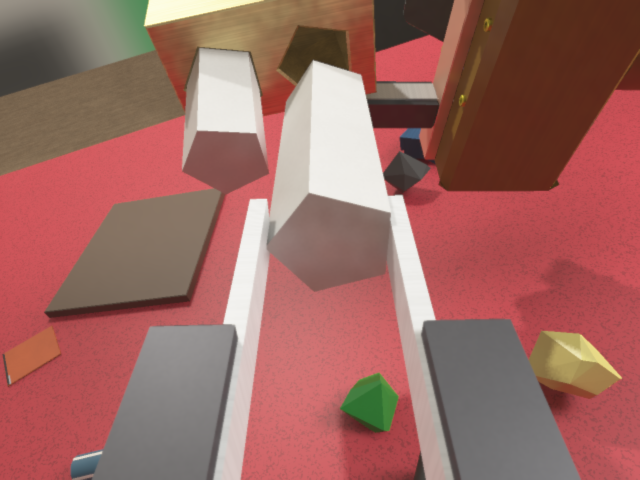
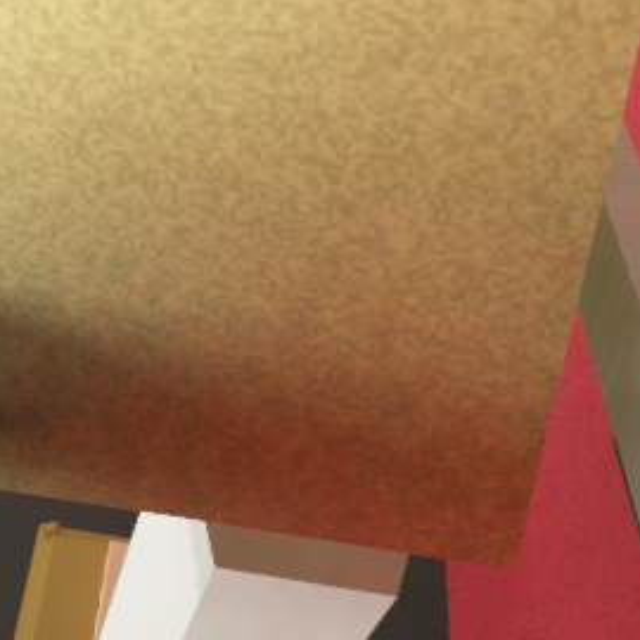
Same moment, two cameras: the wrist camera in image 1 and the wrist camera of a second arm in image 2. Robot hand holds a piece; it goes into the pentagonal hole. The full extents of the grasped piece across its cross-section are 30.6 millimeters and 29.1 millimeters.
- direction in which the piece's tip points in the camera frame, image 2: [0.23, -0.74, -0.63]
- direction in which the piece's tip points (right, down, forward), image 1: [0.00, -0.64, 0.77]
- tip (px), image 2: (309, 461)
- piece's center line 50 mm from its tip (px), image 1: (329, 163)
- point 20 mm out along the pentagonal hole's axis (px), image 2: (277, 442)
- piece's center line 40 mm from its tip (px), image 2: (232, 610)
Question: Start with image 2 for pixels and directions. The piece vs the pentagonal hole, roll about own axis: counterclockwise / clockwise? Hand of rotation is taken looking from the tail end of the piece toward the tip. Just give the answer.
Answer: clockwise
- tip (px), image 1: (327, 100)
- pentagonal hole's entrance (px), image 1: (317, 61)
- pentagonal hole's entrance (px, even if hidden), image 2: (281, 308)
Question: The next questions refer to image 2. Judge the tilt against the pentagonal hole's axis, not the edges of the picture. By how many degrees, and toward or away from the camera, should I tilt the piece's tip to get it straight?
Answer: 8.1 degrees, away from the camera.
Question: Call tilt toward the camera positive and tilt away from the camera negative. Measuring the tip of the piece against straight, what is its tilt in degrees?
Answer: +8.1°
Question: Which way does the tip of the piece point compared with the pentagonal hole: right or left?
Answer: Right
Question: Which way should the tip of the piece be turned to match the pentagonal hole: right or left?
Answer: Left
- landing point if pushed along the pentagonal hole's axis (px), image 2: (317, 313)
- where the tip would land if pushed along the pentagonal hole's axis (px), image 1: (318, 69)
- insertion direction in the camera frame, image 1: [-0.15, -0.78, 0.61]
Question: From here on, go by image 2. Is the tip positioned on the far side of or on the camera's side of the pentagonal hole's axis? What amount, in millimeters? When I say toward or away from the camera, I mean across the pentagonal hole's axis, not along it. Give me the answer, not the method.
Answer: camera's side, 0.4 mm
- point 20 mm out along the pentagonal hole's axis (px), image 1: (324, 88)
